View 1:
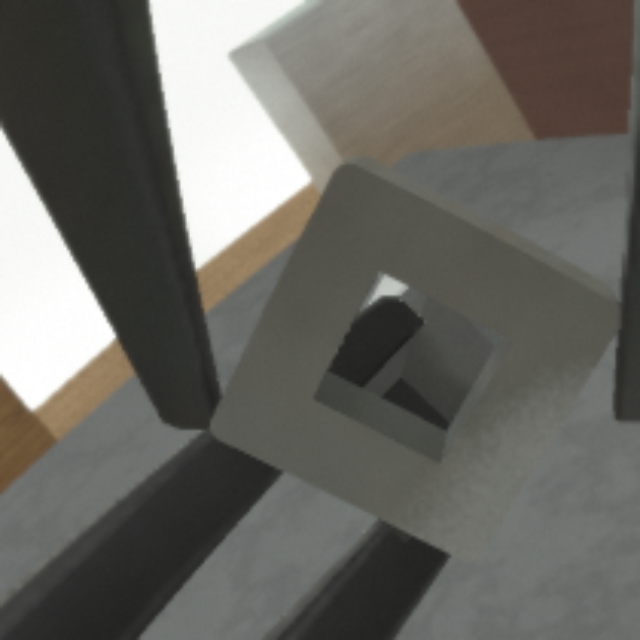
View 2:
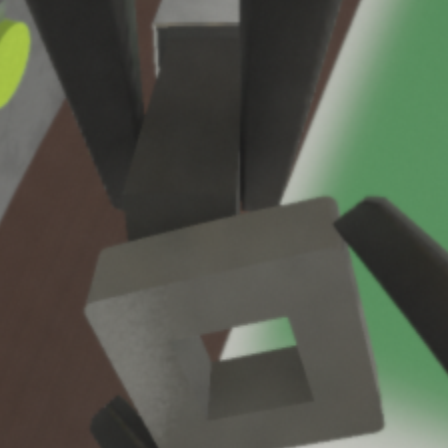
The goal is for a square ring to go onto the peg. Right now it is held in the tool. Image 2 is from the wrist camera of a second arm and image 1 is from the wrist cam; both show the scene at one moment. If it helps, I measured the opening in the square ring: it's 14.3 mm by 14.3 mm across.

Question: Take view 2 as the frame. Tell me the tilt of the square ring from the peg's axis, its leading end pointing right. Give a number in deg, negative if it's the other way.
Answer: 0
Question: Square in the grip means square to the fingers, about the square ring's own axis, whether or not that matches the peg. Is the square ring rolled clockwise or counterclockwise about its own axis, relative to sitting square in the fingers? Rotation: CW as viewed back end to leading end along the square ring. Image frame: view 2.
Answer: Clockwise
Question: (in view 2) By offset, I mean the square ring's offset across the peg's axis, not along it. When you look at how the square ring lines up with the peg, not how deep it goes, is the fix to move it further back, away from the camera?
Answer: No
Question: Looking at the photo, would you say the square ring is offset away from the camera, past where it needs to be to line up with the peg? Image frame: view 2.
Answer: Yes
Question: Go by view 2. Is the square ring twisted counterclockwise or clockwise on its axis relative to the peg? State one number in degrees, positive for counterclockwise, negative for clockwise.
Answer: 16
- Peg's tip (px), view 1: (402, 462)
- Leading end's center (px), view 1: (418, 344)
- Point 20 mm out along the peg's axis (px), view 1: (386, 529)
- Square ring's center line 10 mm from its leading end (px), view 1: (411, 366)
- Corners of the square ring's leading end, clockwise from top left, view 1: (355, 149), (619, 290), (477, 526), (228, 402)
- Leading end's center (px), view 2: (246, 313)
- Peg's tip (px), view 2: (181, 240)
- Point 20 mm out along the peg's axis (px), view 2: (167, 347)
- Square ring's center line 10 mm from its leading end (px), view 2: (244, 365)
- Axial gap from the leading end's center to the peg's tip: 1 mm
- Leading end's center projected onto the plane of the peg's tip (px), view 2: (246, 309)
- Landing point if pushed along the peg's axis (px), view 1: (419, 342)
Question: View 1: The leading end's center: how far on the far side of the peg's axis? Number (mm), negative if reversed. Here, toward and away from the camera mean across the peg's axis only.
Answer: -14
